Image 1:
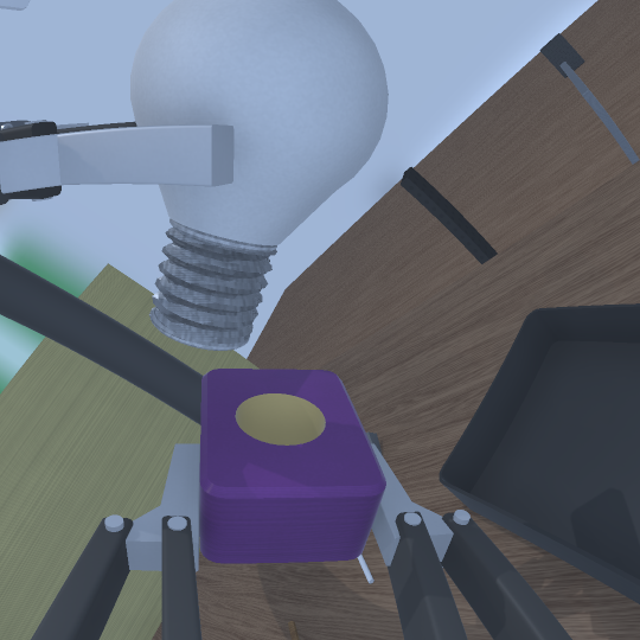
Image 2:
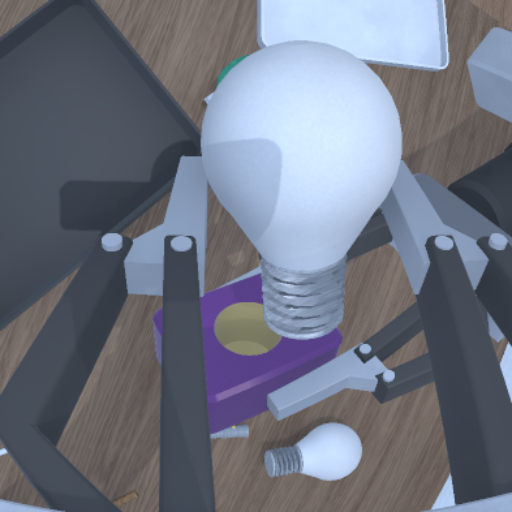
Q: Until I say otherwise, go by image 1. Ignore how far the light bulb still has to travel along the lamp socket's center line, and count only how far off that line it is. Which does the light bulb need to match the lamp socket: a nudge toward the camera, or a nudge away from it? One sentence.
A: It needs a nudge away from the camera.

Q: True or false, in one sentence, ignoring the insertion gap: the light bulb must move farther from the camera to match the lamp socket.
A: True, it must move farther from the camera.

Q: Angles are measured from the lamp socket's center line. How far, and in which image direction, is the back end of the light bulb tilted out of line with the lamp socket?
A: 13° to the right

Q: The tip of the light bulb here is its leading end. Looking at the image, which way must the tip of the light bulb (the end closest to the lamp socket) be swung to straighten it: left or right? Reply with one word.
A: right

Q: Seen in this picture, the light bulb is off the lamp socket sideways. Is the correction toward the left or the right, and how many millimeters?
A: Toward the right, 22.7 mm
